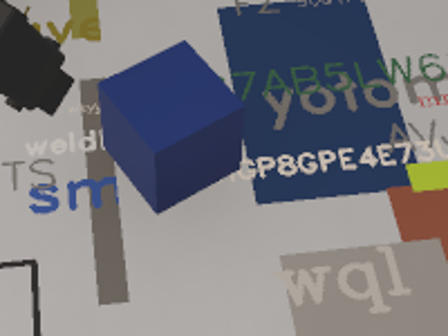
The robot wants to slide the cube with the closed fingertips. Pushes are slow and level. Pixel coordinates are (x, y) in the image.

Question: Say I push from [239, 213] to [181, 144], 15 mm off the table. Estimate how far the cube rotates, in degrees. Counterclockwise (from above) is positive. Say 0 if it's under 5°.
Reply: 0
